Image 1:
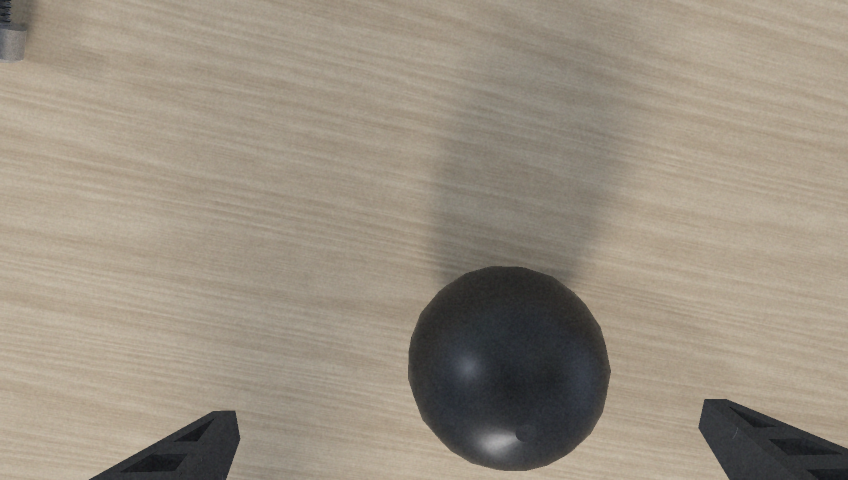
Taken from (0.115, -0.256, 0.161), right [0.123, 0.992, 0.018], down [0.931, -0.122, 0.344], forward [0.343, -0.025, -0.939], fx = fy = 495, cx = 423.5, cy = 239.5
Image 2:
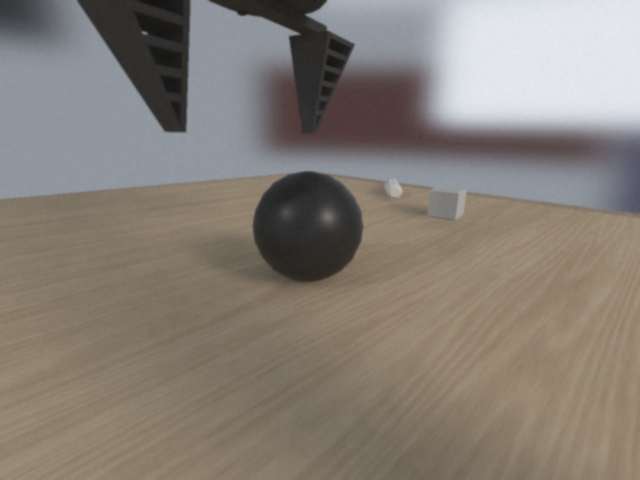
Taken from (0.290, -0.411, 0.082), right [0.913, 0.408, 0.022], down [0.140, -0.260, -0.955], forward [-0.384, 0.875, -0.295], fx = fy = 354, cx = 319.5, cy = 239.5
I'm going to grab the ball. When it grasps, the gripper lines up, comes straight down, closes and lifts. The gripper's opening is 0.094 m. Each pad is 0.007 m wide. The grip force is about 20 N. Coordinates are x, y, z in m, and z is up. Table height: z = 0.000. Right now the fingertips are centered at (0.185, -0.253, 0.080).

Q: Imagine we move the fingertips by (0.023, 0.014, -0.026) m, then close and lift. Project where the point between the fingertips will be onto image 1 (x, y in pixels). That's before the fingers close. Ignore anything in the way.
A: (520, 415)

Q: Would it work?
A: No

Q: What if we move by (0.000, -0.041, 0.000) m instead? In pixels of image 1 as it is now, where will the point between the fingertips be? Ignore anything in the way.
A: (272, 441)

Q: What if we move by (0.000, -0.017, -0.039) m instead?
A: (396, 329)

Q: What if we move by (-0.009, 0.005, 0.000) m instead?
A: (493, 377)

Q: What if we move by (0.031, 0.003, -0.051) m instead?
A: (472, 389)
